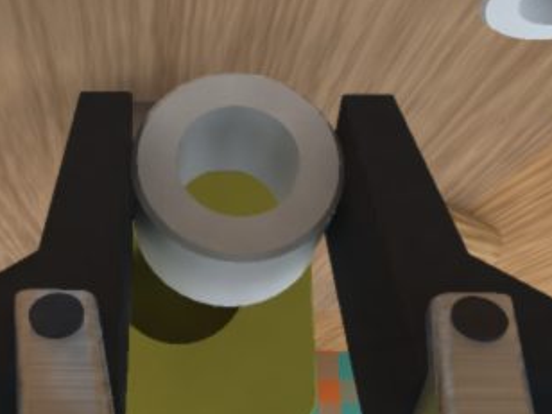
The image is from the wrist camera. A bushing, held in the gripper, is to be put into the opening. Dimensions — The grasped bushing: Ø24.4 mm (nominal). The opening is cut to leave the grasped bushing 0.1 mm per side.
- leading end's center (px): [227, 217]
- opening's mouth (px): [178, 277]
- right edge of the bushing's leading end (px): [319, 218]
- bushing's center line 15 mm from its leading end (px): [237, 164]
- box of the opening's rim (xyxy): [112, 213, 245, 343]
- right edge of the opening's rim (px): [246, 276]
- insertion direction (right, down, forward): [0.02, 0.29, 0.96]
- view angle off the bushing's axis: 24 degrees
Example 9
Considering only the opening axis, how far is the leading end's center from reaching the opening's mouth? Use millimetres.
Unclear from nearly end-on: about 39 to 56 mm. A side view would help.
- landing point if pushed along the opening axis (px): [214, 289]
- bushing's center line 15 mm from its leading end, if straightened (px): [233, 178]
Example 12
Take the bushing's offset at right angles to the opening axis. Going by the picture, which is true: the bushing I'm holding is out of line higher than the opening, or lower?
lower
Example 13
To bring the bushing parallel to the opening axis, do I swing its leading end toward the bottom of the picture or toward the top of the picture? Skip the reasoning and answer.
up
